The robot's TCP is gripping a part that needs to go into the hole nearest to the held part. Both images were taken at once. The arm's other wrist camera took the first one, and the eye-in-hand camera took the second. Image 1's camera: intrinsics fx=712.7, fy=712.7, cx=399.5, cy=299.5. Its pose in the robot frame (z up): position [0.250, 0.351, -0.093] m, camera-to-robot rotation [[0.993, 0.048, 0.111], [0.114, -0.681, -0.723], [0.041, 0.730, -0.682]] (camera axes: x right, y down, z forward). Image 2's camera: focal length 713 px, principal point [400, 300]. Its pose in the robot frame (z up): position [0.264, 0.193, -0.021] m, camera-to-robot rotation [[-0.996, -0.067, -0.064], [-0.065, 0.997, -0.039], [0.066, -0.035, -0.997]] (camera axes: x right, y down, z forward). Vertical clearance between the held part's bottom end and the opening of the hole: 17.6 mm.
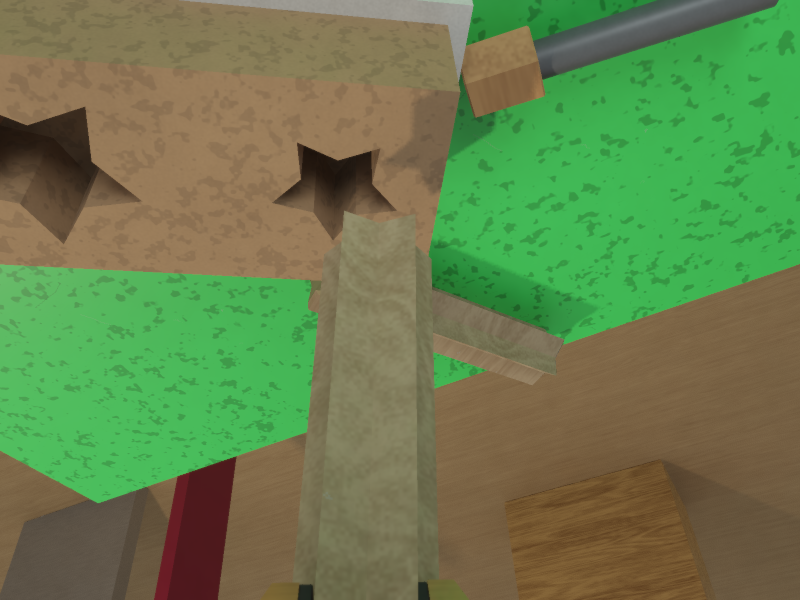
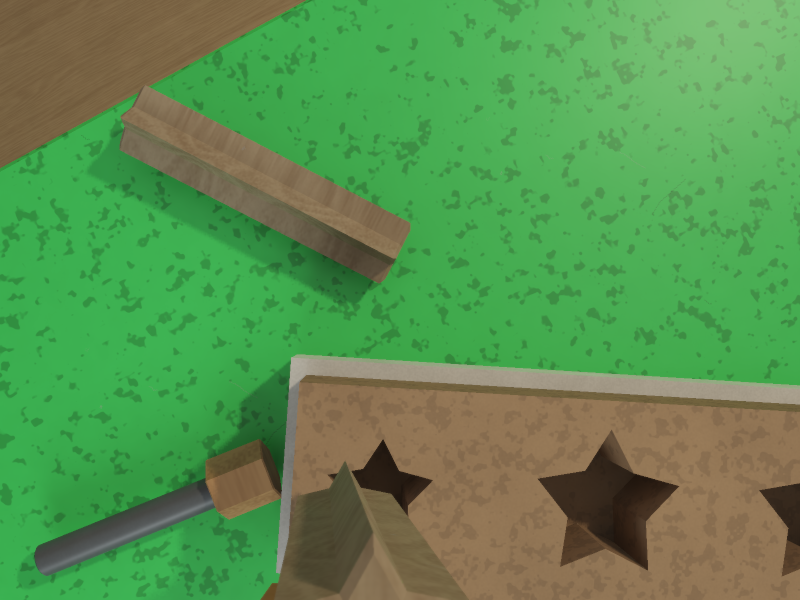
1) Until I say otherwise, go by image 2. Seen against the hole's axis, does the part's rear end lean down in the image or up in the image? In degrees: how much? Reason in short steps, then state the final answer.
Tip at [344, 509]
50 mm back along its center line: [353, 548]
If it were straight, that would be at [341, 575]
The difference has a component of 25.7 px up in the image
At about 5.12 px/mm, that's 25.7 / 5.12 = 5.0 mm
Its rear end leans asin(5.0 / 50) = 6° that way, so its tip points down in the image
Answer: Up, 6 deg

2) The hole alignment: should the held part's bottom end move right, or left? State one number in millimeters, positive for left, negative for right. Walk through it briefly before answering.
Tip at [344, 509], hole at [379, 494]
Gap along the axis ≈ 17.6 mm
Pushed straight in, it lands at [345, 494]
Its miss has a component of 34.1 px left
Scale that way ≈ 3.43 px/mm
Offset = 34.1 / 3.43 = 9.9 mm
Answer: -9.9

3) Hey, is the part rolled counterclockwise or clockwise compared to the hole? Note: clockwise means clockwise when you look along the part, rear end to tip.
Counterclockwise

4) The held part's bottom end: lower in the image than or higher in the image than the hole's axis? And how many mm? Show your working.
Tip at [344, 509], hole at [379, 494]
Gap along the axis ≈ 17.6 mm
Pushed straight in, it lands at [345, 494]
Its miss has a component of 1.3 px up in the image
Scale that way ≈ 3.45 px/mm
Offset = 1.3 / 3.45 = 0.4 mm
Answer: Higher, 0.4 mm

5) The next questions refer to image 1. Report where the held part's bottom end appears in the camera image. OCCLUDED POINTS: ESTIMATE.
[378, 240]

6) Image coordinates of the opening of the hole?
[336, 190]

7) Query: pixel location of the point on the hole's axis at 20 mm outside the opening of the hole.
[334, 246]

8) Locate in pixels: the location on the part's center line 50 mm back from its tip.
[371, 441]

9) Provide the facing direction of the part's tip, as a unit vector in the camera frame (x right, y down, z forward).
[0.01, -0.79, 0.61]

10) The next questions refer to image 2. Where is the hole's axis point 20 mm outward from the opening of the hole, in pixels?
[382, 512]

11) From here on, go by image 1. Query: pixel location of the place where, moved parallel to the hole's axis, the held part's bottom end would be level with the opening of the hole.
[376, 192]
